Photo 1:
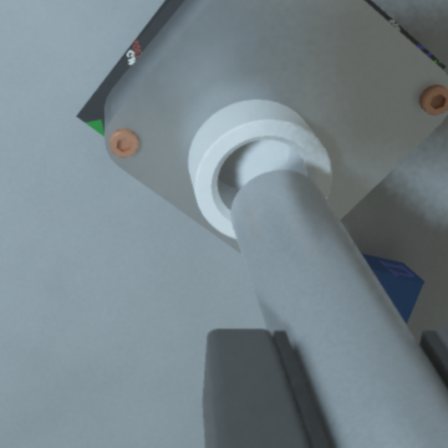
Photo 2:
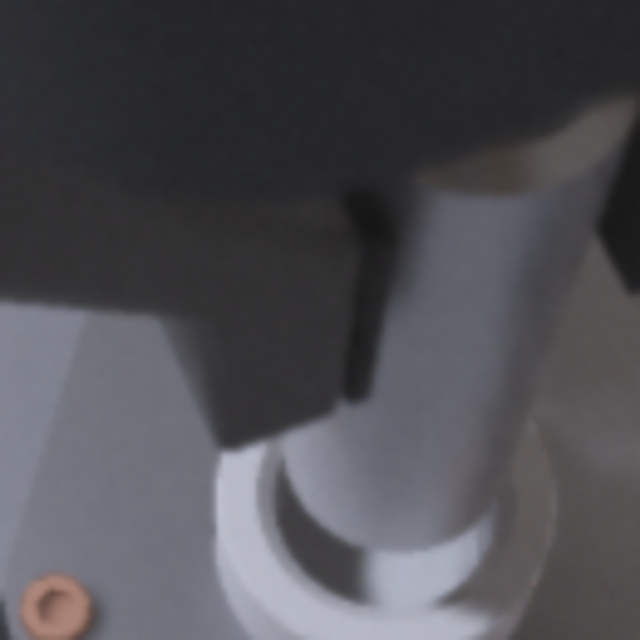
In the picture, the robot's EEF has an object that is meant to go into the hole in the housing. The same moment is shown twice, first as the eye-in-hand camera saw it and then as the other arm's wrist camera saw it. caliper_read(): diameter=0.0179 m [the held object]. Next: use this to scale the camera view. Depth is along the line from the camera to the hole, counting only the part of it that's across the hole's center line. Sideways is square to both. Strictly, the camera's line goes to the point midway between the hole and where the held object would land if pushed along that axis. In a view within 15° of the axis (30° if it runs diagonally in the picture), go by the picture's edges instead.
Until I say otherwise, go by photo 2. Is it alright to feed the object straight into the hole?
Yes. It's lined up and straight, so guide it straight in.
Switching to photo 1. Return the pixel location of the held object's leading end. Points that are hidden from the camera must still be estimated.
(275,207)
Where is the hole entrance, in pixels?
(263,184)
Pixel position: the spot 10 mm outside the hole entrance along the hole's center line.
(274,207)
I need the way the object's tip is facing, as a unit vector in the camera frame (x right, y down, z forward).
[0.00, -0.39, 0.92]
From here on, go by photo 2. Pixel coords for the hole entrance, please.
(385,495)
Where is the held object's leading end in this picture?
(394,453)
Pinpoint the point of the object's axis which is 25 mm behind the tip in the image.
(420,337)
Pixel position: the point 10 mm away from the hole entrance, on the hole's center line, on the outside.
(394,455)
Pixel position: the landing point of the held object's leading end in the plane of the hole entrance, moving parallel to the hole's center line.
(385,494)
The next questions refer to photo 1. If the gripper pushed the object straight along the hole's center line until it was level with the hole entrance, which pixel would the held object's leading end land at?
(263,183)
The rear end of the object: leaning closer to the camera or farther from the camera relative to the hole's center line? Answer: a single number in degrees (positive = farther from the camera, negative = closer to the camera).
0
